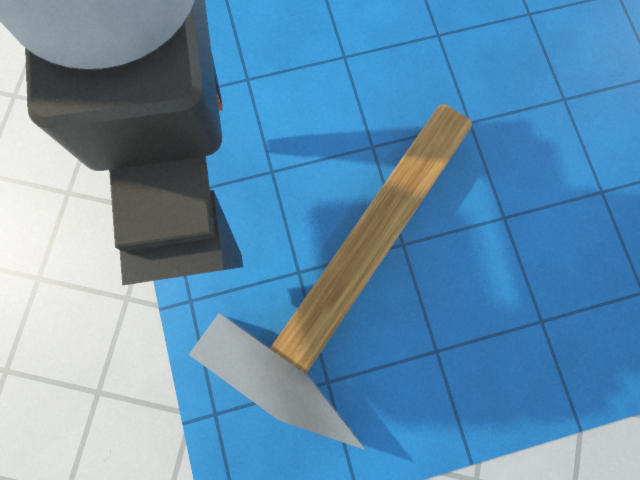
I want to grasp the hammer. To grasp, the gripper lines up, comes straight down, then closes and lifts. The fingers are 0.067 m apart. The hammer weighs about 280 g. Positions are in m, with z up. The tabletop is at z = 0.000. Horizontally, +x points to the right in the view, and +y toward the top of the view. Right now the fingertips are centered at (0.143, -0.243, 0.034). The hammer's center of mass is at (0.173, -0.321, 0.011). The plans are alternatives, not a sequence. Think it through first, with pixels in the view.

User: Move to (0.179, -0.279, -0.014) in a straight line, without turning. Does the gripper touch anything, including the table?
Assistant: Path of the gripper's tip: (213, 181) to (295, 278)
Height above the table: 0.034 m to -0.014 m
After 0.038 m, a finger hits the hammer at (291, 319).
Answer: Yes

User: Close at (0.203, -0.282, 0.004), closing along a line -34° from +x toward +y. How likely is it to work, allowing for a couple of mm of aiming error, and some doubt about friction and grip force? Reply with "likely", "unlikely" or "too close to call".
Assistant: Open fingertips: (288, 241) and (402, 318)
Their height above the table: 0.004 m
Way in: clear.
The fingers overlap it by 0.012 m from their tips.
Width at the pads: 0.019 m
Once gripped, the pads press on it head-on.
Weight: about 280 g
Center of mass: (280, 361), 0.049 m horizontally from the middle of where it's gripped
The pads can hold that.
Answer: likely
